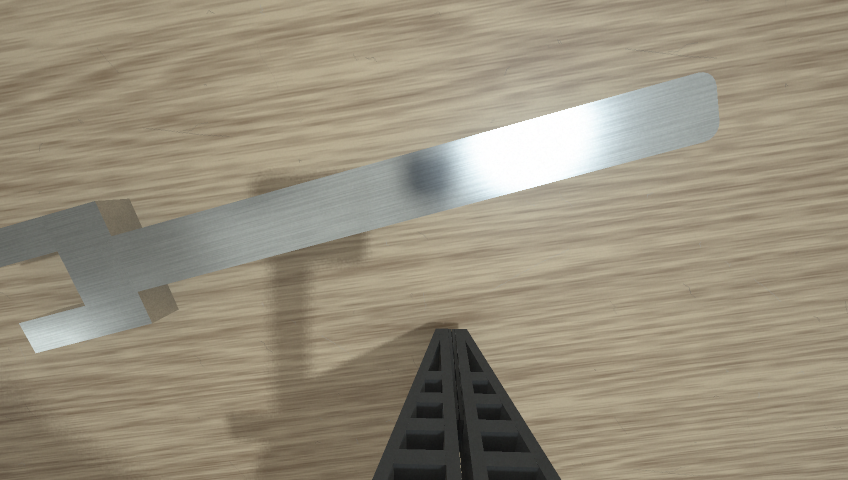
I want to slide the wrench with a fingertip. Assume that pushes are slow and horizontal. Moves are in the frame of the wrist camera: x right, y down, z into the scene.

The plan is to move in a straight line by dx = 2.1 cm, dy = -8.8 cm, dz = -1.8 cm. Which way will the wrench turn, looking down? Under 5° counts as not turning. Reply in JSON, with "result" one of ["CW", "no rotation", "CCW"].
{"result": "CCW"}
